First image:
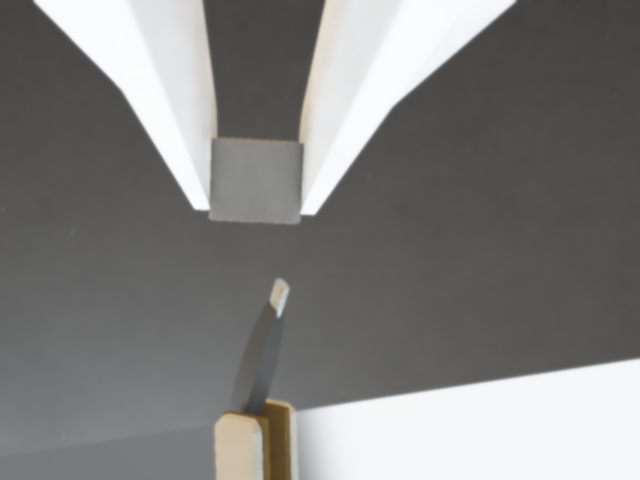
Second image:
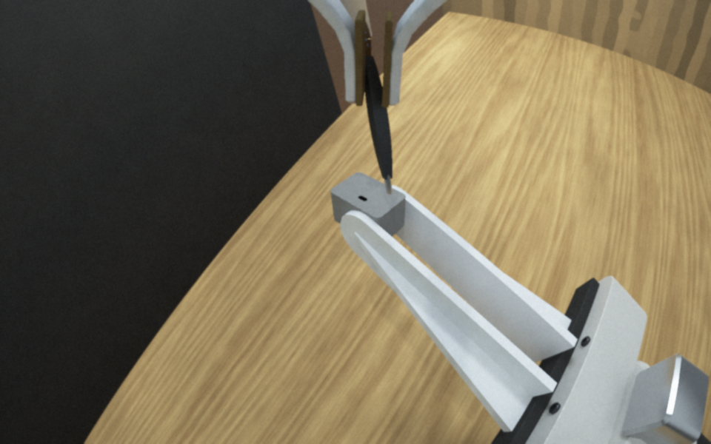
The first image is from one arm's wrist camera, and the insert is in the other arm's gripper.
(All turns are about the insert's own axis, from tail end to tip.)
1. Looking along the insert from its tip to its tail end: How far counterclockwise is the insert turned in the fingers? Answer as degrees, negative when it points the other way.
-20
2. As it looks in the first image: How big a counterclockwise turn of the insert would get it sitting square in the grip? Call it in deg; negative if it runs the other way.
20
